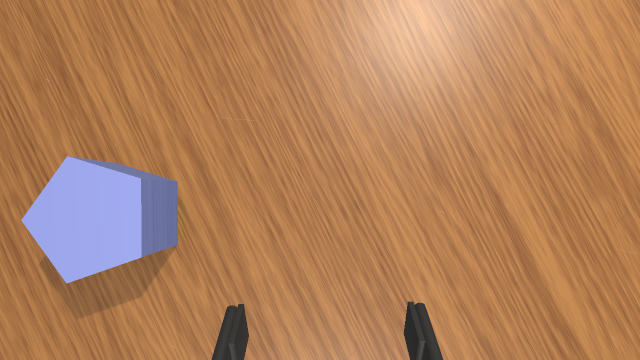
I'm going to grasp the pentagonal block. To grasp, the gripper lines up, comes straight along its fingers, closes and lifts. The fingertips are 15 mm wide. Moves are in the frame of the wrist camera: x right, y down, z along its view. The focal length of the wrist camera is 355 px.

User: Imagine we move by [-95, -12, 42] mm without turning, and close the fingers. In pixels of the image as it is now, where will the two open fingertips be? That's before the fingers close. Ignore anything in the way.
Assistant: [53, 255] and [169, 253]

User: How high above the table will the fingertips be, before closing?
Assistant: 24 mm

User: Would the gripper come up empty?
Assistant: No
